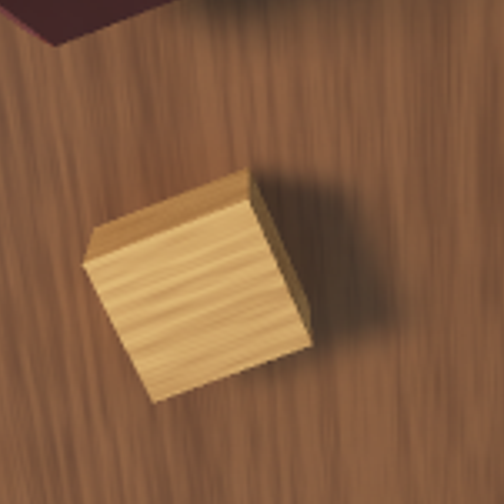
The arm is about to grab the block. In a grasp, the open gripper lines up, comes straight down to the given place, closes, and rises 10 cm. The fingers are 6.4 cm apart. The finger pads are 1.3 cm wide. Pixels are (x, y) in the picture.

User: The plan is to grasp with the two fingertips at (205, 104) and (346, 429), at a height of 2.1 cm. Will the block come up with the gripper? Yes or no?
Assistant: No
